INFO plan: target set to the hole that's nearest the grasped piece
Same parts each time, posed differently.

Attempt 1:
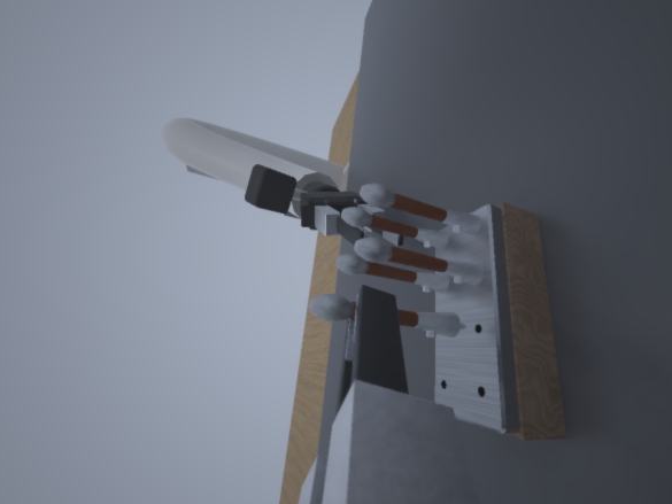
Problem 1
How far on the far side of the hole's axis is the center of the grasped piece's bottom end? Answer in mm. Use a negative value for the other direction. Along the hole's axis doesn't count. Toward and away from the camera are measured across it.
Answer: 0
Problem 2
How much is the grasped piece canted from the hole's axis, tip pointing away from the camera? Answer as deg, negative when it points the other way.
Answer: 0
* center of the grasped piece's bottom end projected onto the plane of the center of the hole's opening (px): (478, 328)

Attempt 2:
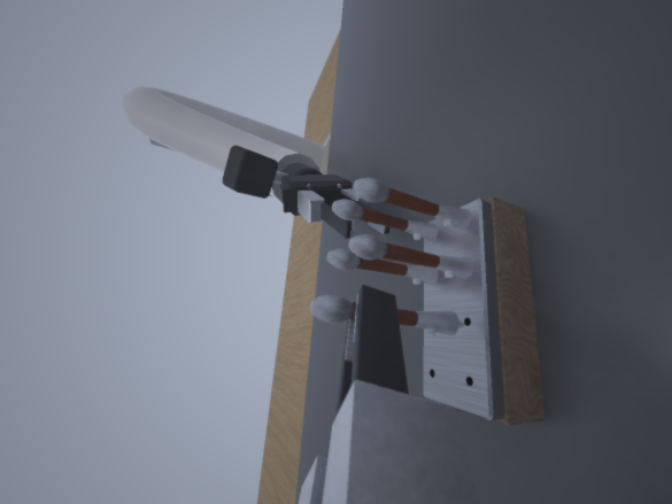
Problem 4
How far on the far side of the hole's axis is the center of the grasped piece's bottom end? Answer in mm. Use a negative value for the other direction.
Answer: -4
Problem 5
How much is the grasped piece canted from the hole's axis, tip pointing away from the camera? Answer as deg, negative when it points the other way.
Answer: -3
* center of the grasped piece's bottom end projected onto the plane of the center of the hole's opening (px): (473, 325)

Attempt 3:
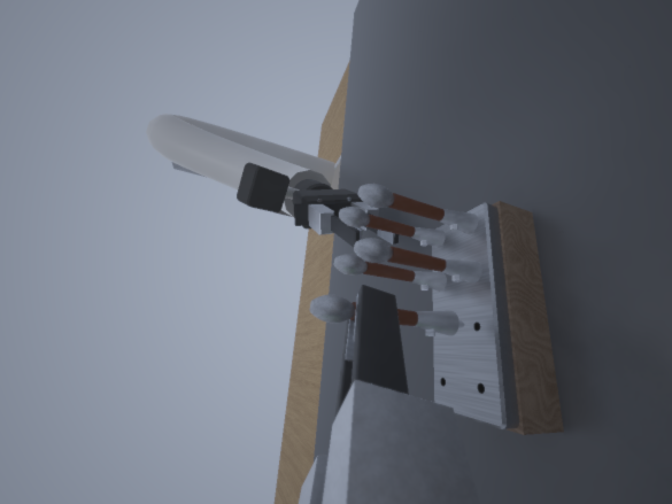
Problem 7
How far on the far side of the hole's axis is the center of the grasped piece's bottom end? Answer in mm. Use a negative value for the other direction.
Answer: 0
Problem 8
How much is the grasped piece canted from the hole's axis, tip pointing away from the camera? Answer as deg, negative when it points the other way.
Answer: 0
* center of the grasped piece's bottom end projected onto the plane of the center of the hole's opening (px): (476, 326)

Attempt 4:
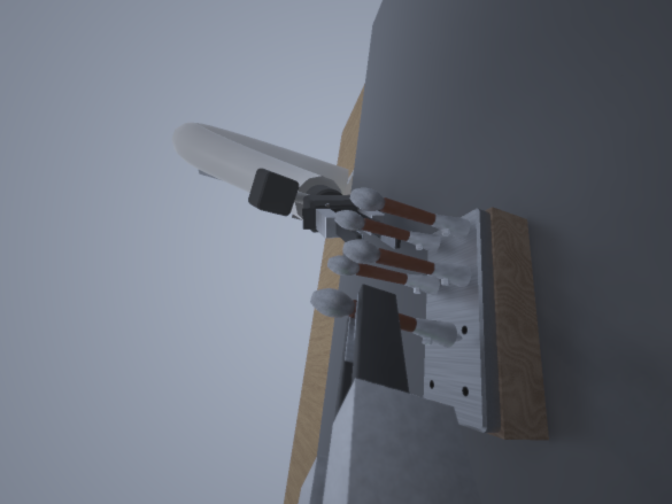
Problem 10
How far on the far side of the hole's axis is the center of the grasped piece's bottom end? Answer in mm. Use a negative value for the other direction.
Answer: -4
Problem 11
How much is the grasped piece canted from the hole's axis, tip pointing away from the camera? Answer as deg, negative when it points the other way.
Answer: 3
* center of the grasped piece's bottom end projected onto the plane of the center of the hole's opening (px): (469, 339)

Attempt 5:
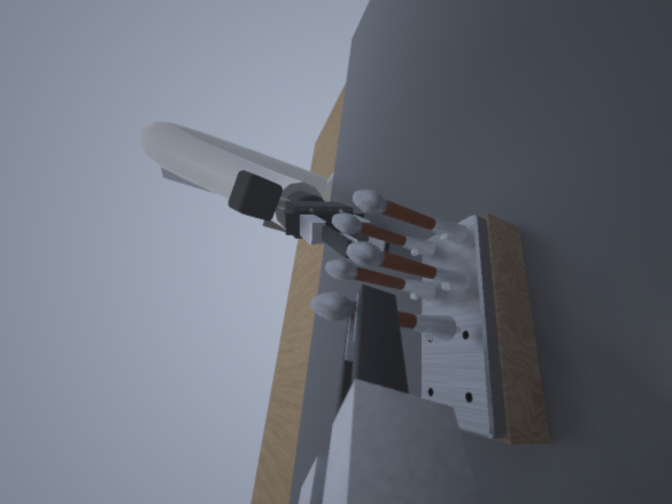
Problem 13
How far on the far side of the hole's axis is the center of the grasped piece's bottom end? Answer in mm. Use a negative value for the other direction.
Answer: -1
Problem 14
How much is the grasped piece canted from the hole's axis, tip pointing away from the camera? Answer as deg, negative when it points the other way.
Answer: 0
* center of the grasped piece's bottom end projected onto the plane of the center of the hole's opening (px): (467, 332)

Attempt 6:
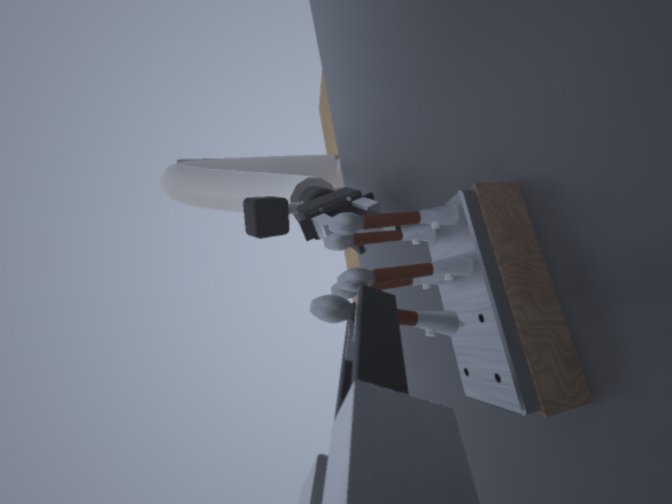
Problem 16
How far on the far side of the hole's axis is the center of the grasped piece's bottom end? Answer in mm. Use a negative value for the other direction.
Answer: 0
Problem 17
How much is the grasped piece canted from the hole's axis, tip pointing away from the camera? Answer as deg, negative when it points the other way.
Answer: 13
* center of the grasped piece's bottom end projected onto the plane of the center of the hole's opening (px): (482, 320)

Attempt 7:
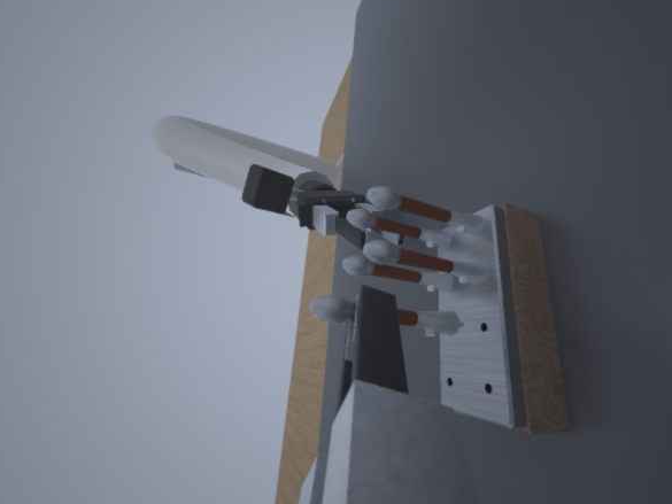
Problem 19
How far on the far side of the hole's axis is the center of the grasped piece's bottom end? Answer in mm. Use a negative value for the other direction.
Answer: 0
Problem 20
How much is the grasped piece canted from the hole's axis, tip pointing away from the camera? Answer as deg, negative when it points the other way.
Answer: 0
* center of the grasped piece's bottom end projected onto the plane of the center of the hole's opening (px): (483, 327)

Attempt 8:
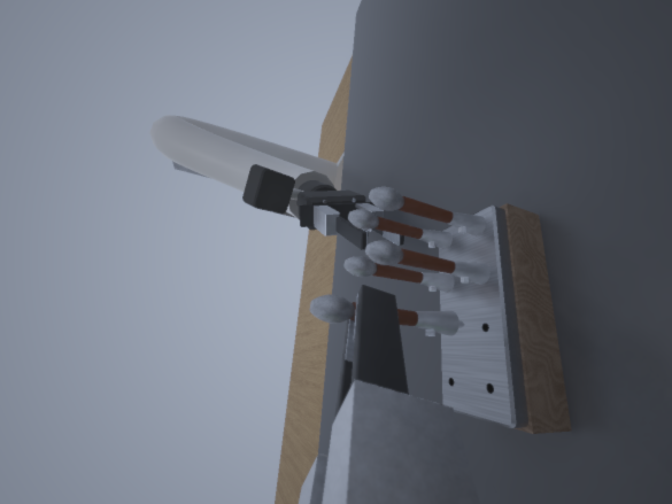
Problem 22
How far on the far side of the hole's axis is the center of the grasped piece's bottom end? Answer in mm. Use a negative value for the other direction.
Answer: 0
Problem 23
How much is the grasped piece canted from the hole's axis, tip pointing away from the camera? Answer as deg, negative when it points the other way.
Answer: 0
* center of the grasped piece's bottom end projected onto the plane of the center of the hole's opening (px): (485, 327)
